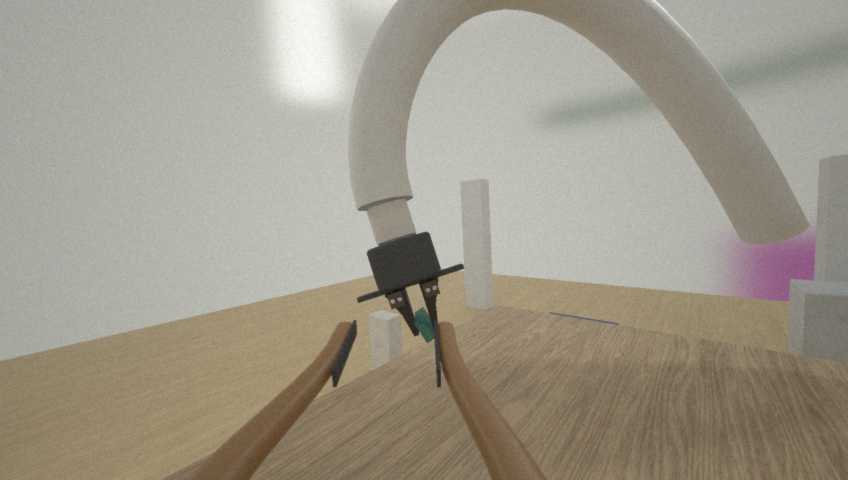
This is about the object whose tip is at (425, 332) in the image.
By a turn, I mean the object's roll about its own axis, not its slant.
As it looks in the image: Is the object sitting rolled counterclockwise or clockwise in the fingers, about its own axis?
Counterclockwise
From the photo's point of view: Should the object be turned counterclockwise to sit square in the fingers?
No
